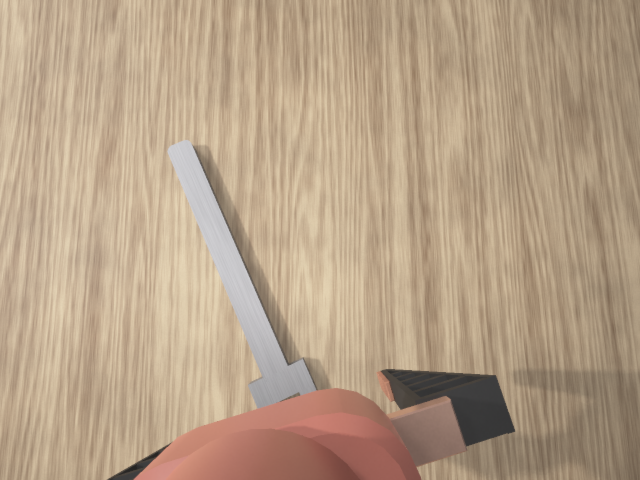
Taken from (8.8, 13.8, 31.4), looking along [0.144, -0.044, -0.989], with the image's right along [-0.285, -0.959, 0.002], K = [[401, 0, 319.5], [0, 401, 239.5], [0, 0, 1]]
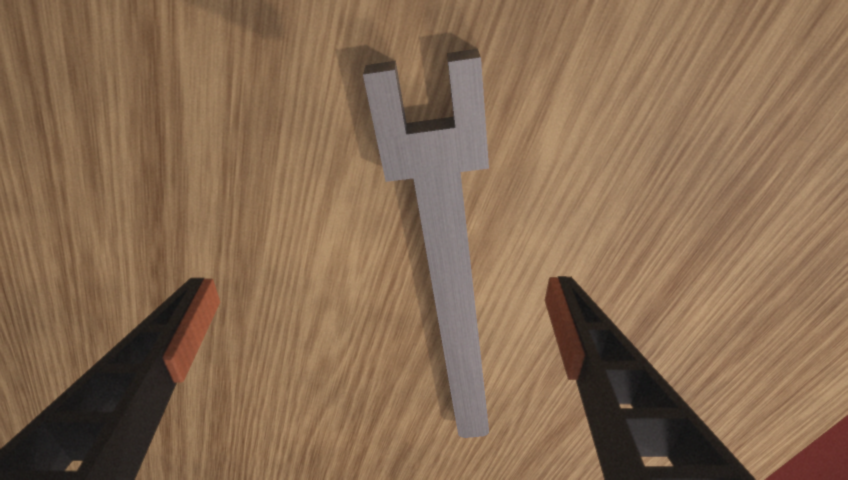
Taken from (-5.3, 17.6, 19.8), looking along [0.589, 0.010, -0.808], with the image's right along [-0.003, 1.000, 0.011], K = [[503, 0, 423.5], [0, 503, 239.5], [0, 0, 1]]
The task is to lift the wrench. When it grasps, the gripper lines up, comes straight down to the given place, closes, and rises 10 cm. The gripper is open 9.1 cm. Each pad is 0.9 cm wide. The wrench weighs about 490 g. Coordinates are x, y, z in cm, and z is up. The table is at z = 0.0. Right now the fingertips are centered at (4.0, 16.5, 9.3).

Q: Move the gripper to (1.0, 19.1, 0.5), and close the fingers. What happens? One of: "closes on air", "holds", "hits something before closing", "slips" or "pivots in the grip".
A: pivots in the grip

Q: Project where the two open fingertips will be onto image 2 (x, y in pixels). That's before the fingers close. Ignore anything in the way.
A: (340, 76) and (577, 76)
